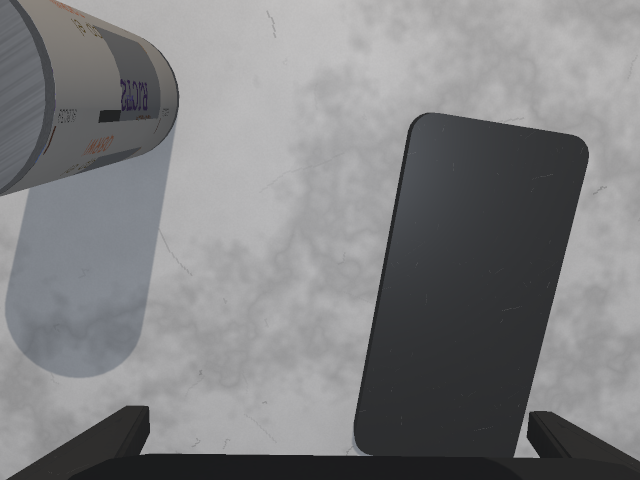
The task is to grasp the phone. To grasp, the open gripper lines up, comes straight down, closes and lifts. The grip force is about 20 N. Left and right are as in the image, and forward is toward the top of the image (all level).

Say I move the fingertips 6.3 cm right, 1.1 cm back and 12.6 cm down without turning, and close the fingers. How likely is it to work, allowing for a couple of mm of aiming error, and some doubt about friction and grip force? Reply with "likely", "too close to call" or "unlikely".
likely

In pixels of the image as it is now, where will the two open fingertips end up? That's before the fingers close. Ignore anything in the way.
[364, 297] and [562, 300]
